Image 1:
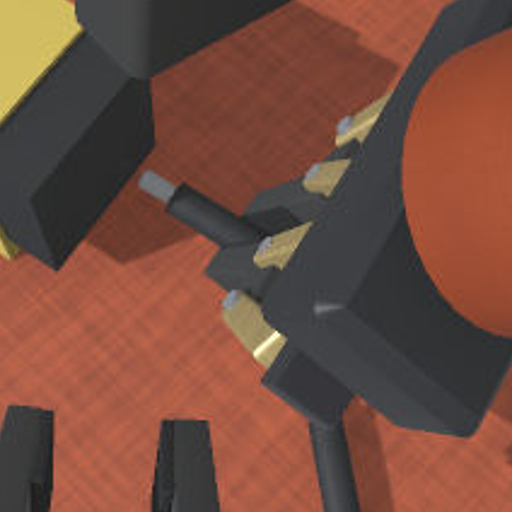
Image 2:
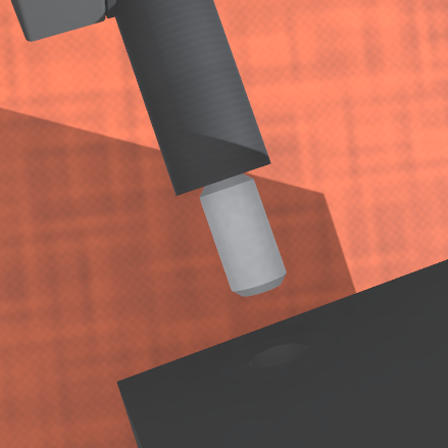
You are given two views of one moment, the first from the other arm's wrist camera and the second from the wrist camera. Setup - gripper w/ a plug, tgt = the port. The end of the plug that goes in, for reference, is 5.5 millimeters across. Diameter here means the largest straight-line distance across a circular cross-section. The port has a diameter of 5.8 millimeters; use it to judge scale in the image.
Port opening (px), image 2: [278, 355]
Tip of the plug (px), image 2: [261, 289]
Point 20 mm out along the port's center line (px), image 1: [183, 200]
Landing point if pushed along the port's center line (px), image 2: [283, 355]
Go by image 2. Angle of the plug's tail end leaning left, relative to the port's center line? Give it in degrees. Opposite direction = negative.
1
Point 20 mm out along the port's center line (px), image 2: [213, 156]
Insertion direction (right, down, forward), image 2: [0.31, 0.95, -0.01]
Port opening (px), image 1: [123, 165]
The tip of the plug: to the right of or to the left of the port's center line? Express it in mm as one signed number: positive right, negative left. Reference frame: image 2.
0.5
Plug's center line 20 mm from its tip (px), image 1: [202, 214]
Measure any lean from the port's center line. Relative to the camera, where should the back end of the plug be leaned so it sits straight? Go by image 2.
Toward the camera
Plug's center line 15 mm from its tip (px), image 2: [209, 140]
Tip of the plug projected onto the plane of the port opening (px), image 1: [123, 165]
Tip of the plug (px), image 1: [142, 177]
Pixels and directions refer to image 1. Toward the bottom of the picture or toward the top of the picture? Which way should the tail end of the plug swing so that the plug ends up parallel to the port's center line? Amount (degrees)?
1° up
